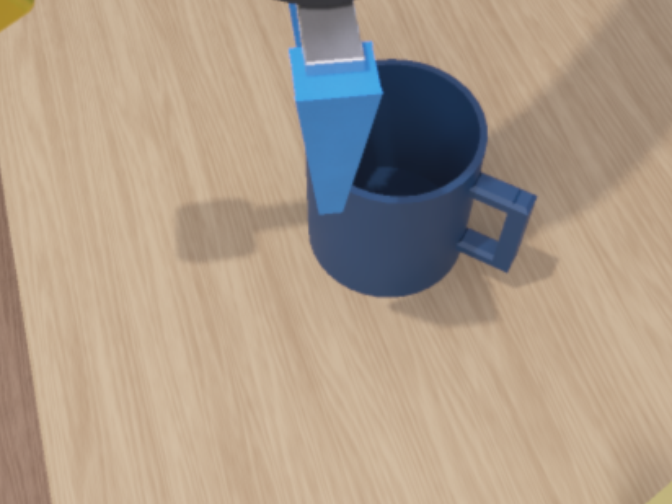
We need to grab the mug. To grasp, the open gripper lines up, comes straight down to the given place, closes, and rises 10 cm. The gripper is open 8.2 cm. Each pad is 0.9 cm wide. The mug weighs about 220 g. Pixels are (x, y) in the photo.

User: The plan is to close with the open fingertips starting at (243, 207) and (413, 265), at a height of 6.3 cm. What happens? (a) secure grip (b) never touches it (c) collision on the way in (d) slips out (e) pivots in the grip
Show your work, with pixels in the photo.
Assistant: Way in: clear.
Between the pads: nothing. They close 0.6 cm to the side of it.
Answer: b
